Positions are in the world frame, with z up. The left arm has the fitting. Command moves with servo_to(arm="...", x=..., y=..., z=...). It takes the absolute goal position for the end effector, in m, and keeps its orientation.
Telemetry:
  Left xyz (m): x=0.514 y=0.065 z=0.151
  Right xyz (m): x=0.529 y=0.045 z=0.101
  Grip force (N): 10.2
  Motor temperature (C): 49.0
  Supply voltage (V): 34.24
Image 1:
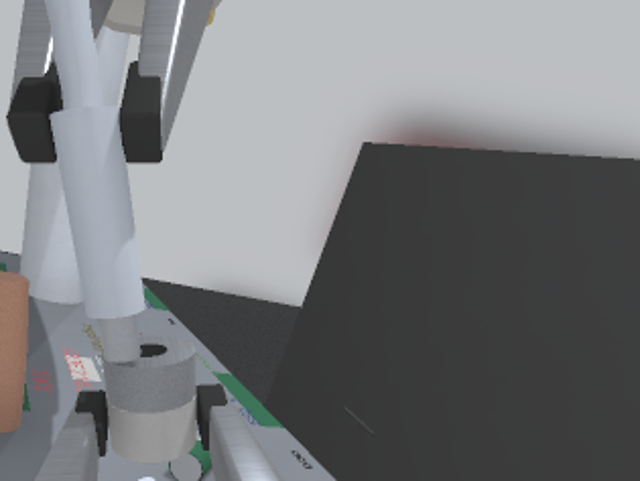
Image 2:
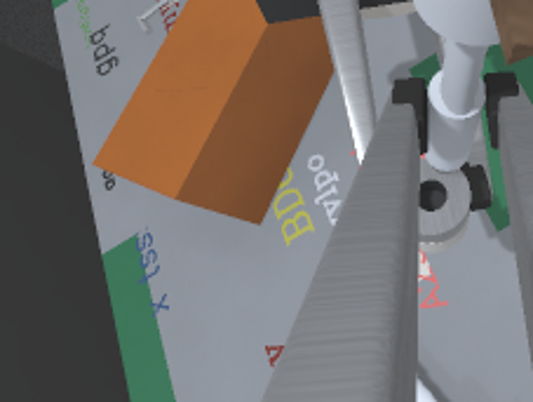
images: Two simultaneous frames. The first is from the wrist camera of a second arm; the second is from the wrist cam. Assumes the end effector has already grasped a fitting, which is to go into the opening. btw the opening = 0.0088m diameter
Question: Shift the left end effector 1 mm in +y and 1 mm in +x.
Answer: servo_to(arm="left", x=0.515, y=0.066, z=0.151)
